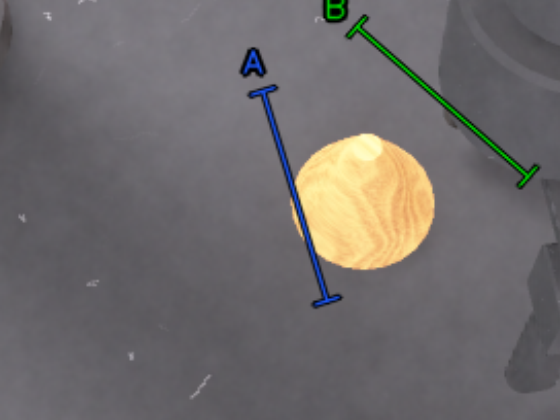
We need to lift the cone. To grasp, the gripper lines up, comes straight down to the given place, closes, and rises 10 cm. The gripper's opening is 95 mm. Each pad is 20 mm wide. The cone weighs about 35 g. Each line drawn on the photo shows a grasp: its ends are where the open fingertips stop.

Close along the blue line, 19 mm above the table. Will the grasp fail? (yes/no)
yes
